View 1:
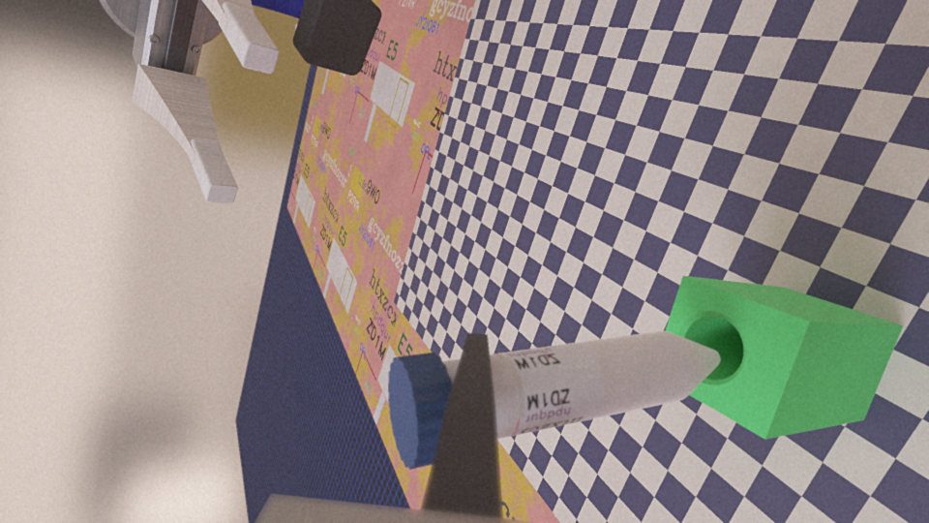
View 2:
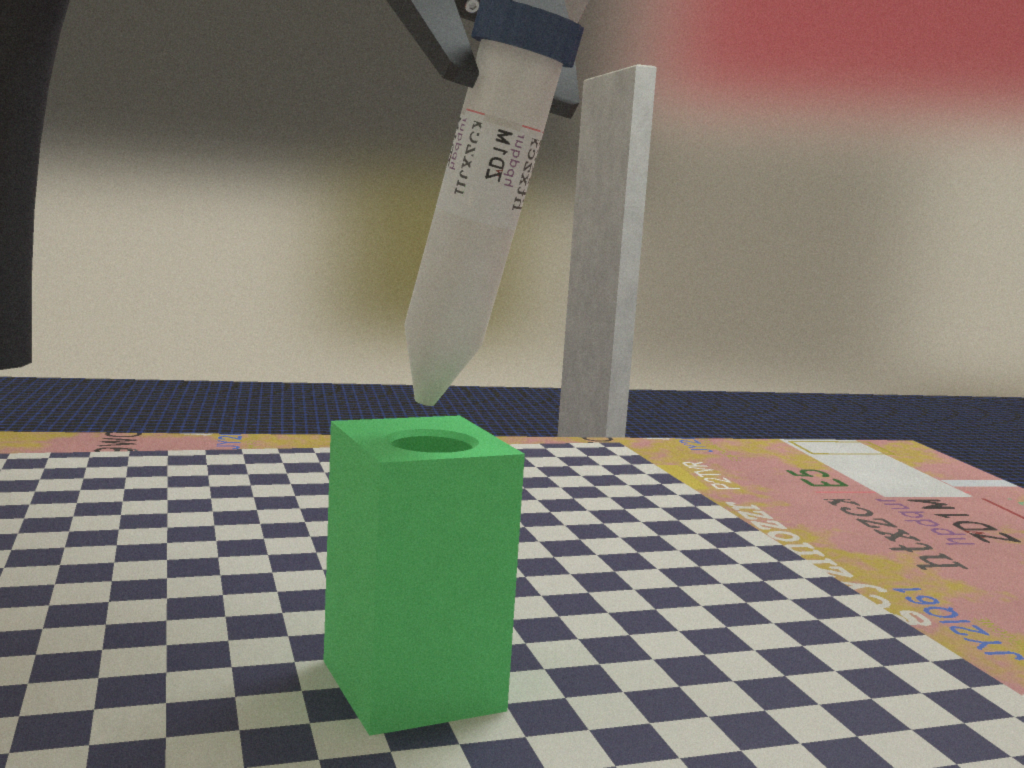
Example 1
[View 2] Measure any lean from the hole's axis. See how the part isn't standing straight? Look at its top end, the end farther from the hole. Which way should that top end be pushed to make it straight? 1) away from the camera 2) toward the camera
1
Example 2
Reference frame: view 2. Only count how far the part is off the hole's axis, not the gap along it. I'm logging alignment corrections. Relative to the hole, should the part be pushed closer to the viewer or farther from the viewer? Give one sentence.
It should be pushed closer to the viewer.
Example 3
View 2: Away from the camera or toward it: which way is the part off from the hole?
away
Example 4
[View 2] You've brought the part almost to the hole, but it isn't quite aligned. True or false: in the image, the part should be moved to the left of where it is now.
False
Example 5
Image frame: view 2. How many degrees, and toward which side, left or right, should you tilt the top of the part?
12 degrees, left
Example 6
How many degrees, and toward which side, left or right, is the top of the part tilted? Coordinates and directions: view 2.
12 degrees, right
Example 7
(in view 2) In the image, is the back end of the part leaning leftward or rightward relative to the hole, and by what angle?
Rightward, 12°
